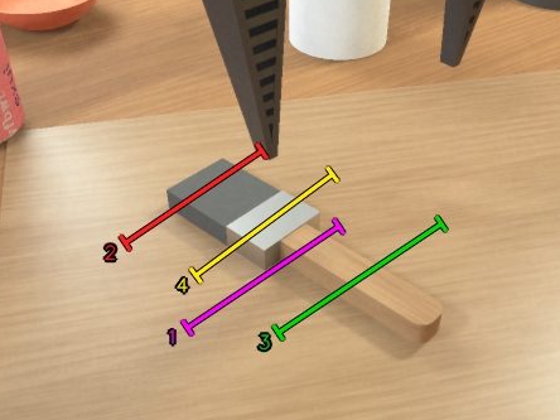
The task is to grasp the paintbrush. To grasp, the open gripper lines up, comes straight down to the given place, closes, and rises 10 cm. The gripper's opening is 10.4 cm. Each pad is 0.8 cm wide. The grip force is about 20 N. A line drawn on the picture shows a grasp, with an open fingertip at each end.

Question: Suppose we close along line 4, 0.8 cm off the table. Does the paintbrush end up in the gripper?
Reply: Yes
